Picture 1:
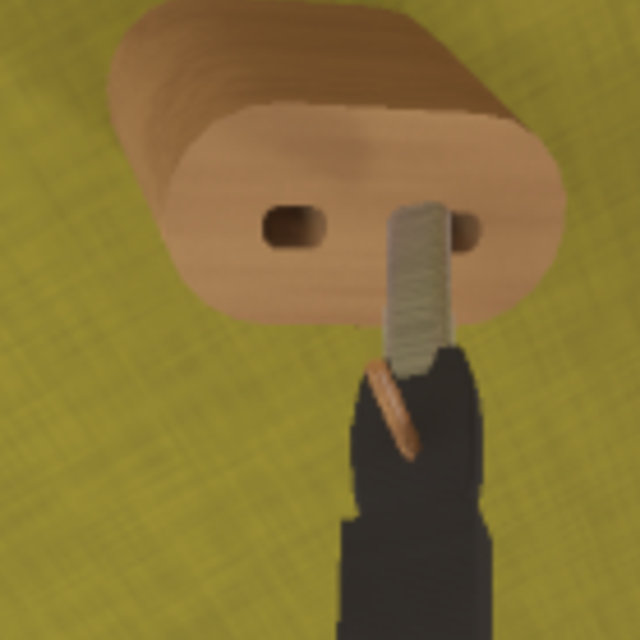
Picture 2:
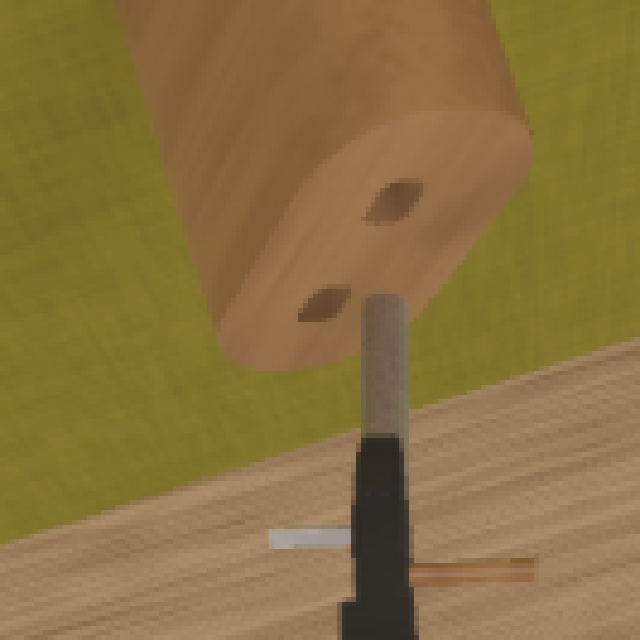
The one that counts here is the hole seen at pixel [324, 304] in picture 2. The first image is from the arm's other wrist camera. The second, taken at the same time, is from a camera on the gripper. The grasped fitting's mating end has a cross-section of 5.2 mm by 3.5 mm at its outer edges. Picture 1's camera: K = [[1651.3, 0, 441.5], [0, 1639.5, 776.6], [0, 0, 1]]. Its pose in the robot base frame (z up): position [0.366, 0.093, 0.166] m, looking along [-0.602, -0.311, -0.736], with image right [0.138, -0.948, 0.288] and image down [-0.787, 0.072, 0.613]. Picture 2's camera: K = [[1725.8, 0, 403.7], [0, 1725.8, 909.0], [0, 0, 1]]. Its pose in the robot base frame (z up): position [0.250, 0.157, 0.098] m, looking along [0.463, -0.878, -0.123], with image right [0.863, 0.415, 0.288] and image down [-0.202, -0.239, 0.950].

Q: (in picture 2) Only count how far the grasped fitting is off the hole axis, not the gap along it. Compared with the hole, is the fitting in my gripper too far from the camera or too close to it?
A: It's too close to the camera.
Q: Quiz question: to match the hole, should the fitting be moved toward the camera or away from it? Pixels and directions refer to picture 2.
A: Away from it
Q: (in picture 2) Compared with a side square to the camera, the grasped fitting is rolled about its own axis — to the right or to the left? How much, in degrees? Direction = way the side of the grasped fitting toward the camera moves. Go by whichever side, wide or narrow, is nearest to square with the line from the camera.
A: Can't tell exactly from this view: somewhere between 30° left and 4° right. I'd look again from closer, or from another side.
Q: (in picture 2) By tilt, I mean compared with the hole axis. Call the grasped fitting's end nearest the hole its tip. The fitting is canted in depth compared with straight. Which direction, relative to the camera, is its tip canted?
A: Away from the camera
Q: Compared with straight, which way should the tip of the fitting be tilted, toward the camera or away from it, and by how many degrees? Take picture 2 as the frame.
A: Toward the camera, 24°
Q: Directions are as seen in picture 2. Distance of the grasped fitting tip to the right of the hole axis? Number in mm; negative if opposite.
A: 4
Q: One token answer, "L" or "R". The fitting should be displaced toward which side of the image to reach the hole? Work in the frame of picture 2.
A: L
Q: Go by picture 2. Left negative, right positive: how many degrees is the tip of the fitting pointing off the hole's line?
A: 13°
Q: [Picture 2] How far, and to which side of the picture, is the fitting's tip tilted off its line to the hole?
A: 13° to the right
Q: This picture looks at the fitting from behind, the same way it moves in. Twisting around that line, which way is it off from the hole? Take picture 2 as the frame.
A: Counterclockwise.
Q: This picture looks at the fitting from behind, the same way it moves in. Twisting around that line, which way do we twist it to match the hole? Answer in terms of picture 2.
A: Clockwise.
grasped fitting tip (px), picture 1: (419, 219)
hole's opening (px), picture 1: (450, 233)
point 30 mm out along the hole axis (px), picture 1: (570, 384)
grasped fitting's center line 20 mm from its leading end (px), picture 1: (418, 403)
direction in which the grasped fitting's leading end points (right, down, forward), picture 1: [0.00, -0.88, 0.48]
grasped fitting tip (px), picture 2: (385, 317)
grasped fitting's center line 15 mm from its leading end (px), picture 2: (384, 461)
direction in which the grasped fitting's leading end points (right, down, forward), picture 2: [0.00, -0.88, 0.48]
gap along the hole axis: 4 mm
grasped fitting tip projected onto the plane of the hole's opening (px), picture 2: (371, 274)
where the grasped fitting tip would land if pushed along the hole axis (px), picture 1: (407, 203)
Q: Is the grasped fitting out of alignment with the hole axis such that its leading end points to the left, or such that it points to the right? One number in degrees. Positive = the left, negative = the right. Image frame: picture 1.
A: -16
